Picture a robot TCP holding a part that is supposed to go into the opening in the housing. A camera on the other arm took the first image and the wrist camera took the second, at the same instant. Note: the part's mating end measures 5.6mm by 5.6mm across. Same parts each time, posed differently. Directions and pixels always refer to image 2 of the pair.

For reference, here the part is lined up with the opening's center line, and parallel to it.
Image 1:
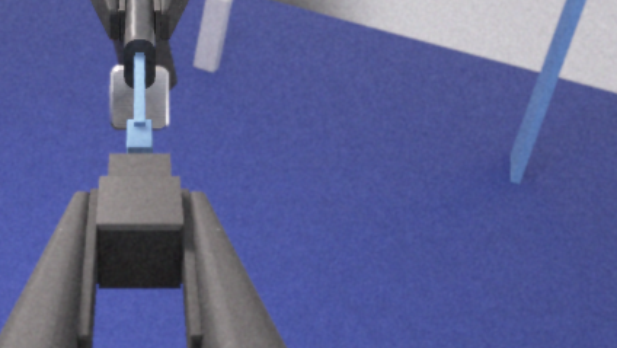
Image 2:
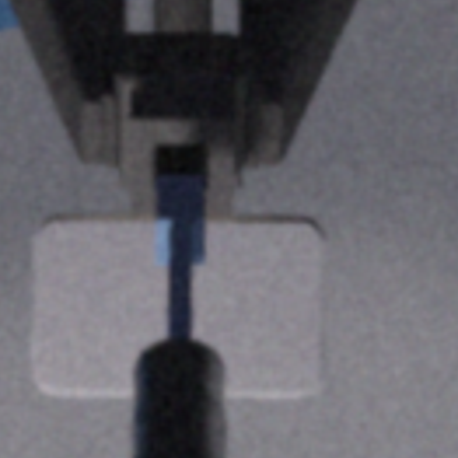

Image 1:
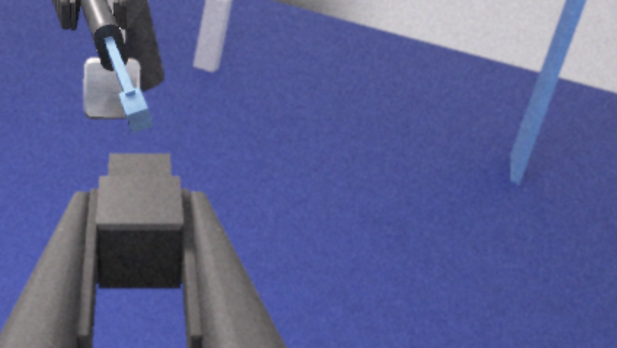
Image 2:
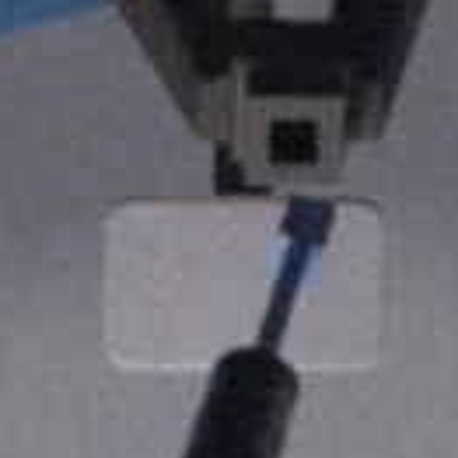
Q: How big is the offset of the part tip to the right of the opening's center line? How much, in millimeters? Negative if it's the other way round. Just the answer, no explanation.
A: 1
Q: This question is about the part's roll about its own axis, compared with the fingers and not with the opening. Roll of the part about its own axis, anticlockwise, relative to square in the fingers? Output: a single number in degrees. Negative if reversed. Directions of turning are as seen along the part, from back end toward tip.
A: -14
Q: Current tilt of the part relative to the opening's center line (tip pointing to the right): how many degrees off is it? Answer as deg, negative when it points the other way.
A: 11
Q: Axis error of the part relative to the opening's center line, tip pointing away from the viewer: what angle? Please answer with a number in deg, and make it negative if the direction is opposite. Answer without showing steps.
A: 4
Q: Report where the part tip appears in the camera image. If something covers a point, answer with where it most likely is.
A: (308, 219)
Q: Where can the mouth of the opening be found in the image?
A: (293, 142)
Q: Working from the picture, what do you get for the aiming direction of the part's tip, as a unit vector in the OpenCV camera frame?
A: [0.19, -0.42, 0.89]

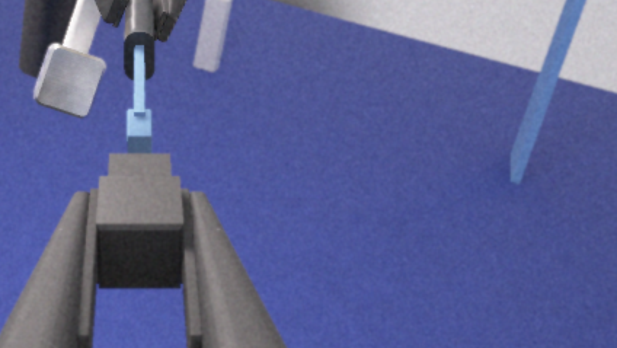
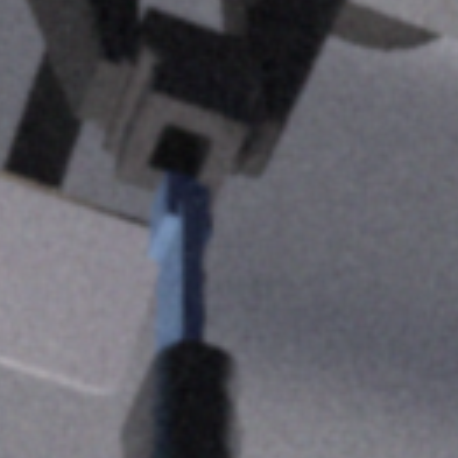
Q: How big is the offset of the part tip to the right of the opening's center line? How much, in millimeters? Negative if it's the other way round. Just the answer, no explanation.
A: 0
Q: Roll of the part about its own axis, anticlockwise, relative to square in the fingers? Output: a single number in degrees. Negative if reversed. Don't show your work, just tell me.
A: -21
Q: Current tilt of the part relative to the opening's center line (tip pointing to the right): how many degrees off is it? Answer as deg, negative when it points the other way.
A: 0
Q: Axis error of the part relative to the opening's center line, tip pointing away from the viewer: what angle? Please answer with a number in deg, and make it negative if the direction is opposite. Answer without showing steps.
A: 0
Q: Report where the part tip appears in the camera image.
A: (181, 197)
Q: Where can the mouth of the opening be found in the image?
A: (180, 153)
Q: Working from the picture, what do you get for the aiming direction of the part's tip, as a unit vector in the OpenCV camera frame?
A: [-0.01, -0.45, 0.89]

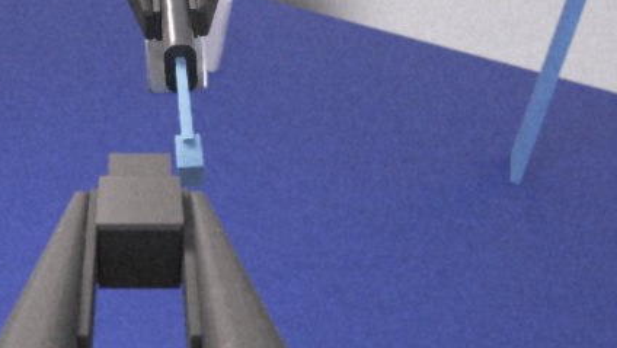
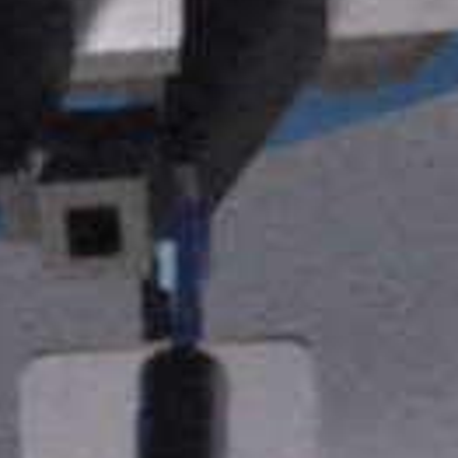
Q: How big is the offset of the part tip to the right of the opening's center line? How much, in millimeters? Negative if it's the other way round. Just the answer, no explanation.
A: 11
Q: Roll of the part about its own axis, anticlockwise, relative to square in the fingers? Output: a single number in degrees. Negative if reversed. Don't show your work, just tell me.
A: 0
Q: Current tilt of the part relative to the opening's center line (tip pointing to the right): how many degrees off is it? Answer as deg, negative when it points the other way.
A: 0
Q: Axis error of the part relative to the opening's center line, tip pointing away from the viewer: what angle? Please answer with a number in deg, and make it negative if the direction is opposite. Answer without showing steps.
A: -4
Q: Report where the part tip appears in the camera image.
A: (186, 222)
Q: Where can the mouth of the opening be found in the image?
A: (93, 232)
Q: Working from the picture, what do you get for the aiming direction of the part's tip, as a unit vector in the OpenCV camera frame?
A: [0.00, -0.41, 0.91]

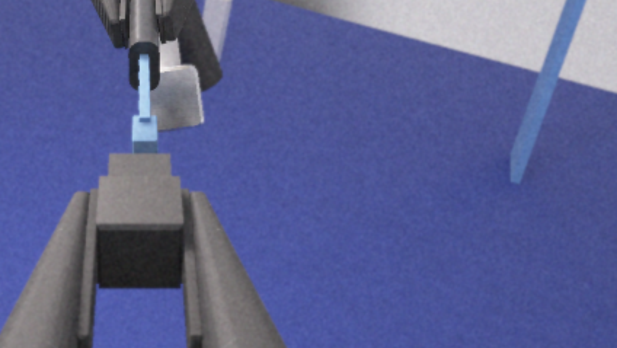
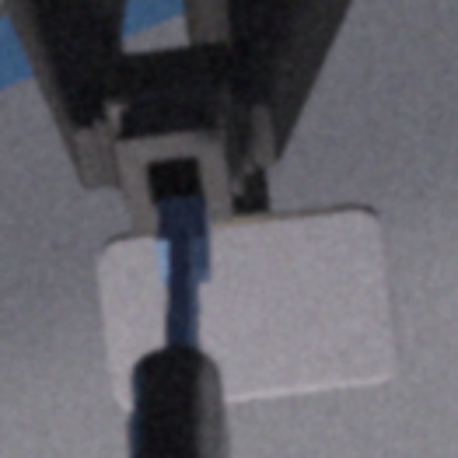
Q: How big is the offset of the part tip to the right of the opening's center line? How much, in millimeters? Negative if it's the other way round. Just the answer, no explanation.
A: 1
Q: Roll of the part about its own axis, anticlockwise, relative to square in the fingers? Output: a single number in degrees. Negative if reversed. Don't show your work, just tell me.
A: 8
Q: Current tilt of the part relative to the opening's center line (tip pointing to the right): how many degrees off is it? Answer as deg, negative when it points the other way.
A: 0
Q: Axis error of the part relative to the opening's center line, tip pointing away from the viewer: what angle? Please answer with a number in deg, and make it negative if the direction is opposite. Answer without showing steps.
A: 2
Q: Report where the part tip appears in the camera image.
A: (185, 218)
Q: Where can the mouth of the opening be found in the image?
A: (175, 182)
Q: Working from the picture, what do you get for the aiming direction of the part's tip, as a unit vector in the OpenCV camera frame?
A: [0.00, -0.42, 0.91]
